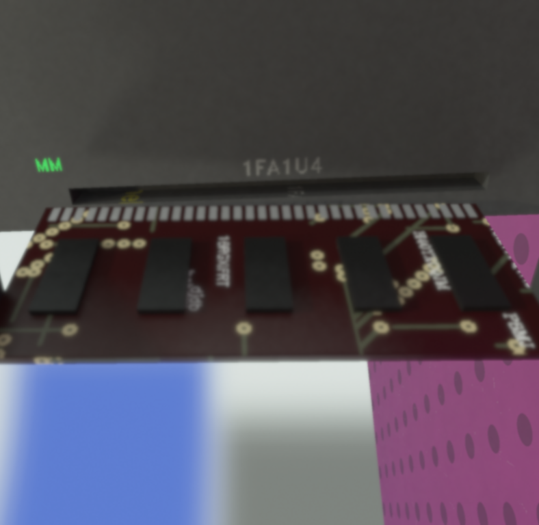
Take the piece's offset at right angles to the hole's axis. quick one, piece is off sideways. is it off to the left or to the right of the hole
to the left

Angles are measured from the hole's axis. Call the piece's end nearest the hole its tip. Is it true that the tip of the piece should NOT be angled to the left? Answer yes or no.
yes

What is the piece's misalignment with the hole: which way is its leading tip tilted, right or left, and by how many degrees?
Left, 3 degrees

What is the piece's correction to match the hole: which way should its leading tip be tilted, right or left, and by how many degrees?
Right, 3 degrees

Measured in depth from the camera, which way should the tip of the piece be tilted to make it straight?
Away from the camera

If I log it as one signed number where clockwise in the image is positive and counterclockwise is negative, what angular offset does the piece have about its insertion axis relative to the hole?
3°

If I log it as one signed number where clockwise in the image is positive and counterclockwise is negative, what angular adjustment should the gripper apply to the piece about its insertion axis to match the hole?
-3°

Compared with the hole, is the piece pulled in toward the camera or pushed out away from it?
Pushed out

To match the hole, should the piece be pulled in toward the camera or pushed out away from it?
Pulled in

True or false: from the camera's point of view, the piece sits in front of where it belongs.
False
